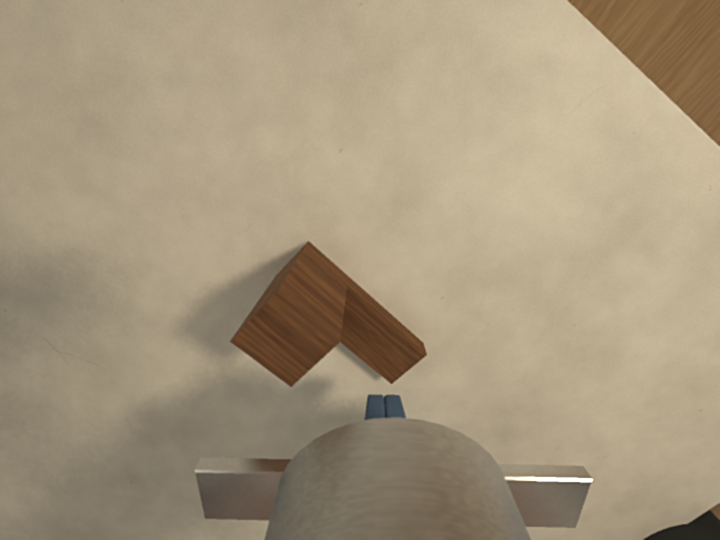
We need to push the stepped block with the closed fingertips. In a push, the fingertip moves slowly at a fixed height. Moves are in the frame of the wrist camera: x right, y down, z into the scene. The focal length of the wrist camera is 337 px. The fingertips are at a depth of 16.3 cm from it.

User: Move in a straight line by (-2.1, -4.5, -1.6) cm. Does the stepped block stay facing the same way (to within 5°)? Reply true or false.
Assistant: false

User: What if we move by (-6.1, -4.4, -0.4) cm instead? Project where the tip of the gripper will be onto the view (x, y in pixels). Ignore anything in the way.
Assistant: (256, 312)

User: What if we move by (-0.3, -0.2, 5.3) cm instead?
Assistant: (373, 366)

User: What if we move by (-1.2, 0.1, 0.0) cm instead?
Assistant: (359, 404)

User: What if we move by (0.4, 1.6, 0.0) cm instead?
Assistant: (391, 434)
